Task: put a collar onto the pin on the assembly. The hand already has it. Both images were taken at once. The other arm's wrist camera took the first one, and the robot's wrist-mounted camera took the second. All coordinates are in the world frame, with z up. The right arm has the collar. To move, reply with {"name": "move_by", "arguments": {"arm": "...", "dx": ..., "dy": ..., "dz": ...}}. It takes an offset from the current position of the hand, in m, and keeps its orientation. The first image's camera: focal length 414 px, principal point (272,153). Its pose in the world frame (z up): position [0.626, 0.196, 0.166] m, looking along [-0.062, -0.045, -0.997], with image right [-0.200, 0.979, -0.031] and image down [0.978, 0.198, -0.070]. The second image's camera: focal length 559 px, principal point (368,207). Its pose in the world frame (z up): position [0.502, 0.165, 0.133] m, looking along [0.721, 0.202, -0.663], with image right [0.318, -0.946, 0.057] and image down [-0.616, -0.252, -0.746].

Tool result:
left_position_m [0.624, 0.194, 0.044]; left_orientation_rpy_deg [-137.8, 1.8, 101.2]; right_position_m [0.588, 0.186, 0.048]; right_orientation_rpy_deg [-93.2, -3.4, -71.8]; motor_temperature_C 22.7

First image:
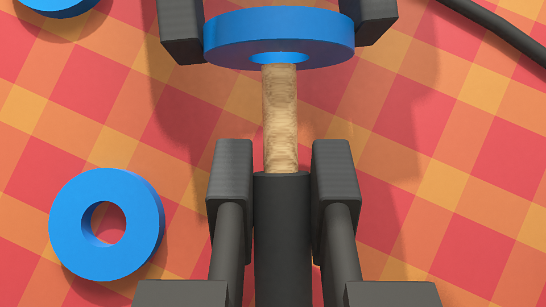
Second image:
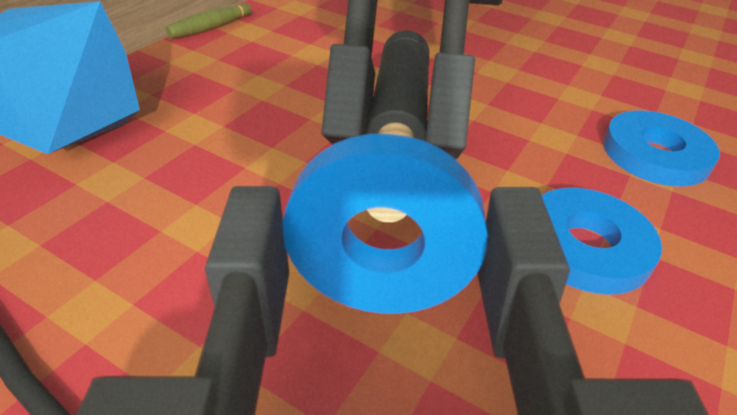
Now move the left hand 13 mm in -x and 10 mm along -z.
{"name": "move_by", "arguments": {"arm": "left", "dx": -0.013, "dy": 0.000, "dz": -0.010}}

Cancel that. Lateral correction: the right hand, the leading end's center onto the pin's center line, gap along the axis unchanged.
{"name": "move_by", "arguments": {"arm": "right", "dx": 0.000, "dy": 0.000, "dz": 0.002}}
